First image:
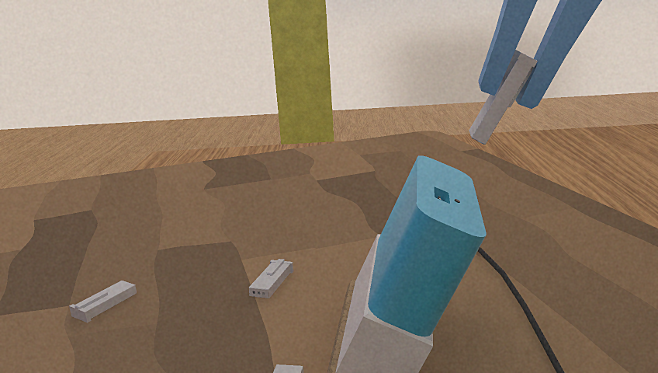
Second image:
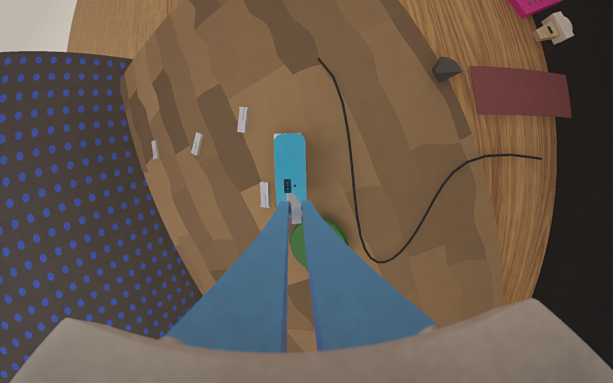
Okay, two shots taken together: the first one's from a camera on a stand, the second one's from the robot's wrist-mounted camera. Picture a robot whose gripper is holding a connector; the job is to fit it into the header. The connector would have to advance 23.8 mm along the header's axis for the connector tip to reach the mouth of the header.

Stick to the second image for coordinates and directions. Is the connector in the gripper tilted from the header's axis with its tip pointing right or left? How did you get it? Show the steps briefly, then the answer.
Tip at [290, 200]
20 mm back along its center line: [294, 209]
If it were straight, that would be at [292, 209]
The difference has a component of 2.3 px right
At about 1.68 px/mm, that's 2.3 / 1.68 = 1.4 mm
Its back end leans asin(1.4 / 20) = 4° that way, so its tip points left
So: left

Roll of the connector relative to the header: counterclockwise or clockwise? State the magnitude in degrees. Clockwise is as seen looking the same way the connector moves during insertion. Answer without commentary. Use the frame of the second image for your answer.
0°

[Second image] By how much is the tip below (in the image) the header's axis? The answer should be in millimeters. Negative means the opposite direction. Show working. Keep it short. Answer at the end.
Tip at [290, 200], header at [287, 186]
Gap along the axis ≈ 23.8 mm
Pushed straight in, it lands at [289, 192]
Its miss has a component of 6.2 px down in the image
Scale that way ≈ 1.26 px/mm
Offset = 6.2 / 1.26 = 4.9 mm
So: 4.9
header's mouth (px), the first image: [441, 195]
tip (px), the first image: [476, 137]
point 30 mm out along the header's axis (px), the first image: [481, 116]
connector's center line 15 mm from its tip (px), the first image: [501, 96]
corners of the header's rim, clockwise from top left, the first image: [433, 186], [448, 192], [450, 204], [434, 197]
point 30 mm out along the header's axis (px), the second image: [289, 195]
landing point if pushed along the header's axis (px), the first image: [444, 201]
